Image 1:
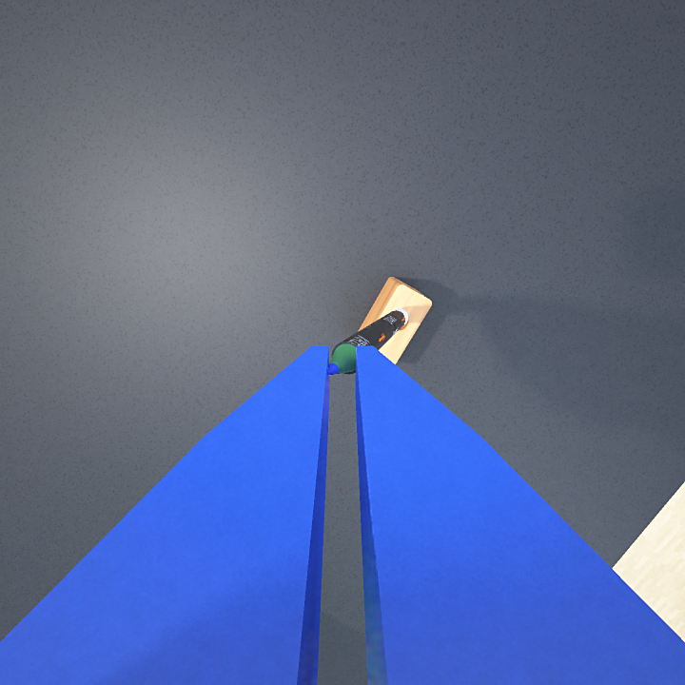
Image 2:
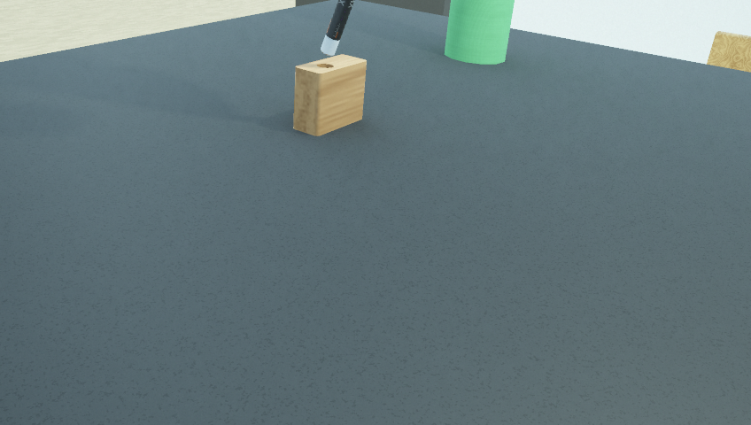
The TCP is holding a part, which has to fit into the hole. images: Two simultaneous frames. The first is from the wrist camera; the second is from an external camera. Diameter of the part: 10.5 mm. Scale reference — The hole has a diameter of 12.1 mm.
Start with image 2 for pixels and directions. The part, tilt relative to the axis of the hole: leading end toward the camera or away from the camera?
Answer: away
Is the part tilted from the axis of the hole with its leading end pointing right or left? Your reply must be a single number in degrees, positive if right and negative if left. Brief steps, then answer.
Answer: Leading end at (327, 52)
30 mm back along its center line: (341, 13)
If it were straight, that would be at (329, 9)
The difference has a component of 12.5 px right
At about 1.47 px/mm, that's 12.5 / 1.47 = 8.5 mm
Its rear end leans asin(8.5 / 30) = 16° that way, so its leading end points left
Answer: -16
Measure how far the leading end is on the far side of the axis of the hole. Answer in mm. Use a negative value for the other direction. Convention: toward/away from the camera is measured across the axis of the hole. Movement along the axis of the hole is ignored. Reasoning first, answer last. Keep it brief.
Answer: Image 2: leading end at (327, 52), hole at (325, 65)
Image 1: leading end at (399, 317), hole at (398, 321)
Let g be the gap along the axis, d the offset away from image 2's camera, and s the offset to the right in image 2
s ≈ 0.8 mm
In image 2 it looks 8.8 mm out along the axis: 0.97 g + 0.25 d = 8.8
In image 1 it looks -1.9 mm out along the axis: 0.27 g + 0.86 d - 0.43 s = -1.9
Solving: g = 10.4 mm, d = -5.1 mm
Answer: -5.1
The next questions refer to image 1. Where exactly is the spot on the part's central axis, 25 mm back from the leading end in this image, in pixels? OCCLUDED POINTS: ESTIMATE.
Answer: (391, 322)
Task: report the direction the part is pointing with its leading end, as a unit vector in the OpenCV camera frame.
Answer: [0.30, -0.18, 0.94]
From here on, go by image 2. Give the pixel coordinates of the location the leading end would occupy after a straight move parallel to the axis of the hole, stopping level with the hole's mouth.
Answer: (326, 67)
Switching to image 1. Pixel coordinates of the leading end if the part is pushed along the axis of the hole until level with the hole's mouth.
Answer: (396, 313)
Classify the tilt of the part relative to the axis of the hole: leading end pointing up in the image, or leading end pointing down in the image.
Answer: down
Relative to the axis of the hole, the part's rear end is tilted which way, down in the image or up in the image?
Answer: up
